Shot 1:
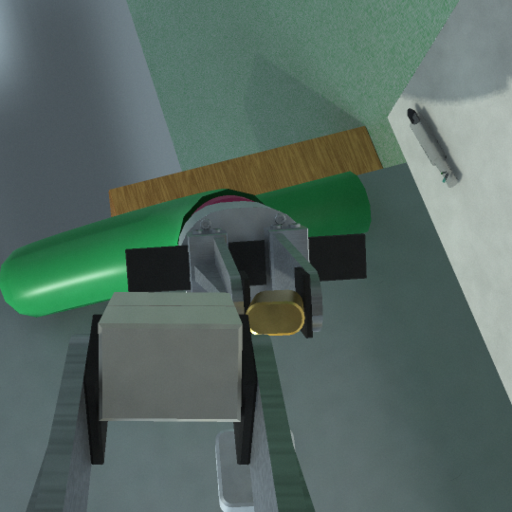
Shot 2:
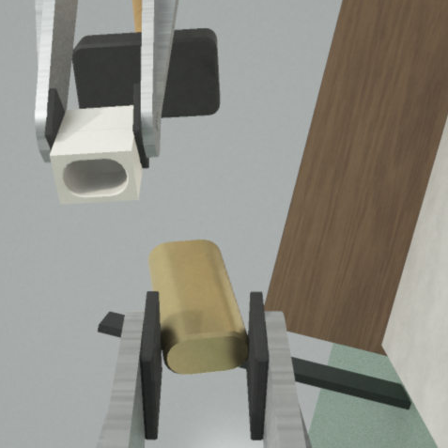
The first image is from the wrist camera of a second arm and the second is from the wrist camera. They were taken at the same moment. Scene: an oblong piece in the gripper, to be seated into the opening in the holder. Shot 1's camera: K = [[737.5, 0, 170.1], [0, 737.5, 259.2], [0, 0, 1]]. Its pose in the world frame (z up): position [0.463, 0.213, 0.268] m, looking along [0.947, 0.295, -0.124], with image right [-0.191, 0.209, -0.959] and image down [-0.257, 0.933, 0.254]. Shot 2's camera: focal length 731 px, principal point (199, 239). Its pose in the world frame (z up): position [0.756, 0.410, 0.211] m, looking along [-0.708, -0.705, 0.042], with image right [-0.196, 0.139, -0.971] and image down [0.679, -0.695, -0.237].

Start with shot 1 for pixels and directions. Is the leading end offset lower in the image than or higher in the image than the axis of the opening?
Lower
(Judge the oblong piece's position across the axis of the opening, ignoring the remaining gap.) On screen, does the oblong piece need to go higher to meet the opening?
Yes
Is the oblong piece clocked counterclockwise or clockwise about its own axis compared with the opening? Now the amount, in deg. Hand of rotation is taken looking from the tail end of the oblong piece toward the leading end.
Clockwise, 4°
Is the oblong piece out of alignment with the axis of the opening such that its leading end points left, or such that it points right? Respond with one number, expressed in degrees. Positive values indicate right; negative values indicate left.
-9
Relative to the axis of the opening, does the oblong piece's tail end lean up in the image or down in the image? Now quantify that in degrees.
Down, 4°
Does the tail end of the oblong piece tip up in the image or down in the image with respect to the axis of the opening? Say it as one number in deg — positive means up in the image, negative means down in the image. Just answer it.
-4
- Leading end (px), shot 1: (274, 319)
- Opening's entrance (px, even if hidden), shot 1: (171, 331)
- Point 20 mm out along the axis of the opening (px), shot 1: (172, 312)
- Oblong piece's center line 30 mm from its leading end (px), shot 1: (276, 306)
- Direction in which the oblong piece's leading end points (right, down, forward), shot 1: [-0.16, 0.05, -0.98]
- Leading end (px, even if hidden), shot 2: (184, 257)
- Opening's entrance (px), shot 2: (94, 178)
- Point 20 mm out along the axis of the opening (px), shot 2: (85, 216)
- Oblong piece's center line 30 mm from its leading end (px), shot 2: (204, 341)
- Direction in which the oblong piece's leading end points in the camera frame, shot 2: [-0.14, -0.50, 0.85]
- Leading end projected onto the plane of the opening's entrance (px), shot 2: (188, 148)
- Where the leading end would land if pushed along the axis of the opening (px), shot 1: (307, 370)
